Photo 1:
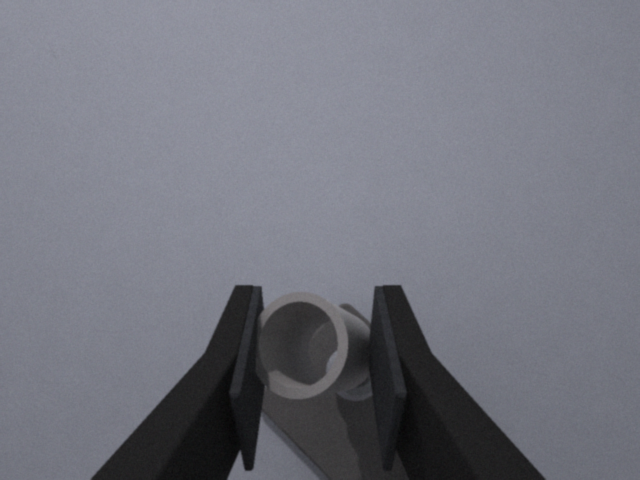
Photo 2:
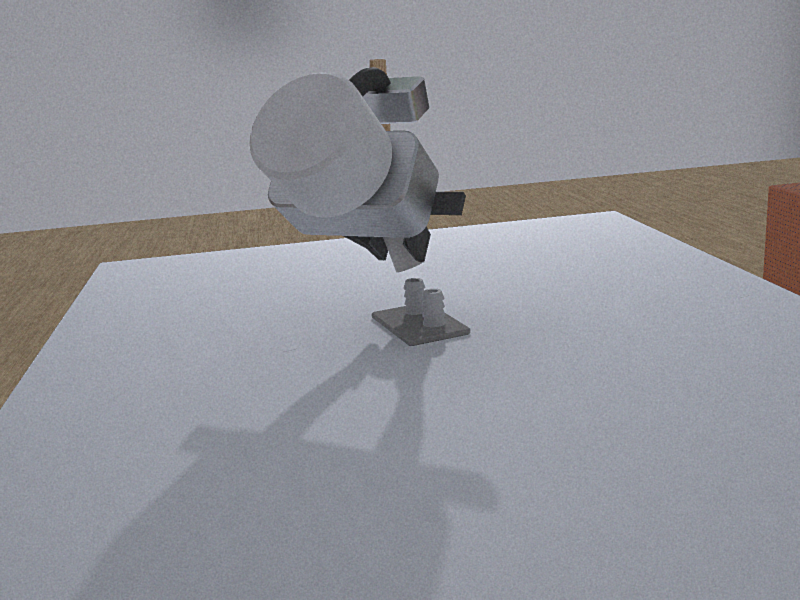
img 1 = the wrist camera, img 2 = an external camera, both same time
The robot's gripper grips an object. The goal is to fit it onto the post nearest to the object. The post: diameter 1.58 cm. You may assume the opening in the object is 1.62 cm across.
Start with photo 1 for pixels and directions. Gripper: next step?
Tilt the object's tail end 19° right, pivoting on its leading end. Move the object 5.6 mm right and 5.6 mm toward the bottom of the picture. Then push it straight on.
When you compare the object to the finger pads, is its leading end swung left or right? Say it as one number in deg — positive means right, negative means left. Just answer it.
18
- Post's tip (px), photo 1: [357, 372]
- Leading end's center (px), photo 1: [338, 350]
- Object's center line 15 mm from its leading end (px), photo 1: [320, 347]
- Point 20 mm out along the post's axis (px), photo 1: [366, 374]
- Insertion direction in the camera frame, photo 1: [-0.01, 0.28, 0.96]
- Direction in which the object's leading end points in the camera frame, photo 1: [0.31, 0.27, 0.91]
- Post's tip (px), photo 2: [413, 280]
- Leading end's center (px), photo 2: [409, 267]
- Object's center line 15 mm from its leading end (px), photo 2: [402, 248]
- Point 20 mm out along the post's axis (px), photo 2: [412, 253]
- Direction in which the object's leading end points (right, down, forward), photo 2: [0.35, 0.93, 0.14]
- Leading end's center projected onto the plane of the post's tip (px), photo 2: [410, 277]
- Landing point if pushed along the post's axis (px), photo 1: [336, 351]
